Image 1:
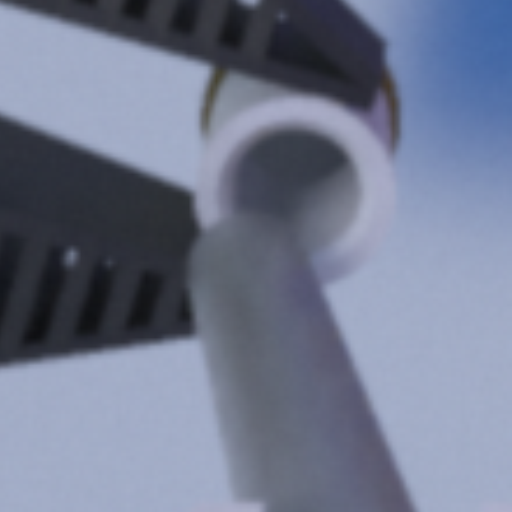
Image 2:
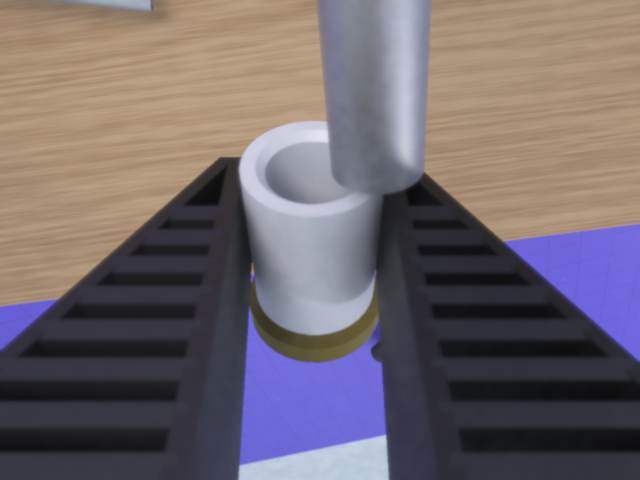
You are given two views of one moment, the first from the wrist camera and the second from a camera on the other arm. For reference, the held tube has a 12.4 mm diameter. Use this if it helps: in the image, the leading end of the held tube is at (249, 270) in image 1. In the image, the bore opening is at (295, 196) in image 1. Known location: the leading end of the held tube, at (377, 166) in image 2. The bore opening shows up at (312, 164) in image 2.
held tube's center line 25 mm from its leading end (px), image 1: (274, 355)
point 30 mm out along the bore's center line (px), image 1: (288, 301)
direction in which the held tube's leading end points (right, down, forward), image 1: [-0.15, -0.30, 0.94]
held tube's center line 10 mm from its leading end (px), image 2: (375, 98)
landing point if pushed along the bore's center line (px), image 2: (376, 173)
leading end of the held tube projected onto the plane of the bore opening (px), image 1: (249, 266)

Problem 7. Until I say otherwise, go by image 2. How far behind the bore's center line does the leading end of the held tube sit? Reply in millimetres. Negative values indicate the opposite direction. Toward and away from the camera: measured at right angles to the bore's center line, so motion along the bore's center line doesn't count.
-2

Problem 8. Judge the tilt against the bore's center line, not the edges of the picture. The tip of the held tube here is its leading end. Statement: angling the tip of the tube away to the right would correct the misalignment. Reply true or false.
false

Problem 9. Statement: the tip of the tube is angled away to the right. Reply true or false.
true

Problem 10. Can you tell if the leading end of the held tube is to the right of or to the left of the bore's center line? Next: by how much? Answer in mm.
right, 9 mm

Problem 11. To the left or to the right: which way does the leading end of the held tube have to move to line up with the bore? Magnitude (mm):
left, 9 mm

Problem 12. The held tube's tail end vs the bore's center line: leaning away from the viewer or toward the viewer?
away

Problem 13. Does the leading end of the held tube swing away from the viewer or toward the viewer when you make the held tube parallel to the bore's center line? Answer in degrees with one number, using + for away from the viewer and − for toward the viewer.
6

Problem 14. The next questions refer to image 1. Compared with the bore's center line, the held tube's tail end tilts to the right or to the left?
right

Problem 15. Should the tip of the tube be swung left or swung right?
It should be swung right.

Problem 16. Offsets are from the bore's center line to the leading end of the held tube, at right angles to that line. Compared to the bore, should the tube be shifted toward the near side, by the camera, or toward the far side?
Toward the near side, 8 mm.

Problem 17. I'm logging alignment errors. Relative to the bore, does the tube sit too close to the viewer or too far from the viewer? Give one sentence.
It sits too far from the viewer.
